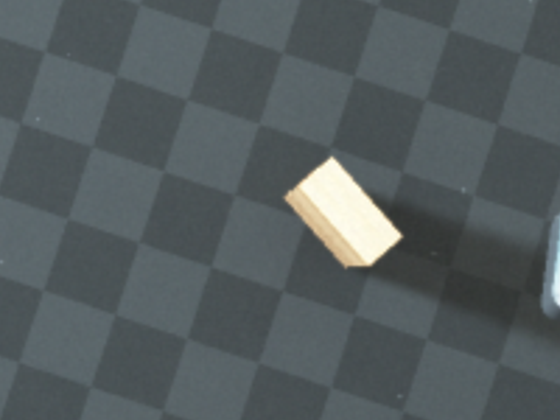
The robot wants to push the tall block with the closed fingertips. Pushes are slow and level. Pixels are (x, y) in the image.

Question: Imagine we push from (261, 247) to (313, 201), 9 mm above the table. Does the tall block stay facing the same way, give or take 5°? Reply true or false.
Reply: false
